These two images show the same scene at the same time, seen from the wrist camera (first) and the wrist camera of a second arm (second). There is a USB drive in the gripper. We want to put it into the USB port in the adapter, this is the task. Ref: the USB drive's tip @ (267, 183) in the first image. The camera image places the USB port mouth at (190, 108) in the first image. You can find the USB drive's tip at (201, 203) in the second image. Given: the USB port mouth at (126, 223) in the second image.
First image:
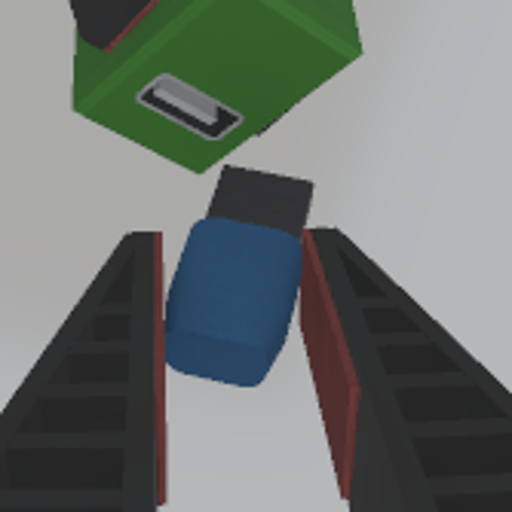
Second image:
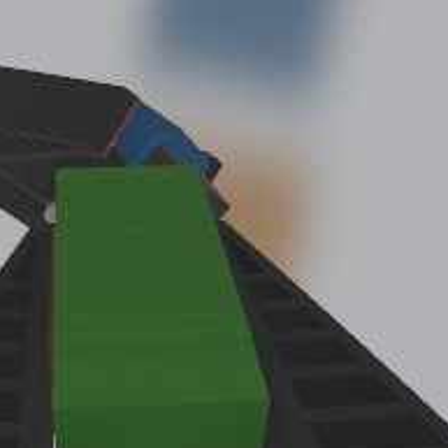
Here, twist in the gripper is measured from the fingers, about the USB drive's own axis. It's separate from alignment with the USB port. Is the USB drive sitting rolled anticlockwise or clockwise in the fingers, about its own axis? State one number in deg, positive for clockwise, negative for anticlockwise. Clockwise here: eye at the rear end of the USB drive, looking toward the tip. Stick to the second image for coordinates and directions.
1

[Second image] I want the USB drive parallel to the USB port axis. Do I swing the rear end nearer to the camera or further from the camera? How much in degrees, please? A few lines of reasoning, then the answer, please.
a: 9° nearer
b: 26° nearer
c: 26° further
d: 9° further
Tip at (201, 203)
20 mm back along its center line: (156, 146)
If it were straight, that would be at (186, 153)
The difference has a component of 15.1 px nearer to the camera
At about 4.76 px/mm, that's 15.1 / 4.76 = 3.2 mm
Its rear end leans asin(3.2 / 20) = 9° that way, so its tip points further from the camera
Answer: d

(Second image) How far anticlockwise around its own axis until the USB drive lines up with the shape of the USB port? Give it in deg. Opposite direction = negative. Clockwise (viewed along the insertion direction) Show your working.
Across its tip, its midline runs from (193, 212) to (210, 193)
Matched to the USB port, that would run from (200, 214) to (202, 191)
So it's rolled about 40° anticlockwise
Answer: -40

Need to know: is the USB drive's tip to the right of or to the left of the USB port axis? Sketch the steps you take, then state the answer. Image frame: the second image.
Tip at (201, 203), USB port at (126, 223)
Gap along the axis ≈ 5.7 mm
Pushed straight in, it lands at (206, 219)
Its miss has a component of 79.6 px to the right
Scale that way ≈ 6.15 px/mm
Offset = 79.6 / 6.15 = 12.9 mm
Answer: Right
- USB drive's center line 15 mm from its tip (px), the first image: (242, 267)
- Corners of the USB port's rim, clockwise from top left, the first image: (138, 97), (164, 75), (240, 118), (214, 138)
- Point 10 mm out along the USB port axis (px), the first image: (193, 168)
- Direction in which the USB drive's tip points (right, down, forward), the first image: [0.28, -0.72, 0.63]
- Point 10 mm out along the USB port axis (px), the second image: (122, 194)
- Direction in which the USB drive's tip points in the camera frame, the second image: [0.31, 0.57, -0.76]
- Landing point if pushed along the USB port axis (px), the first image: (264, 150)
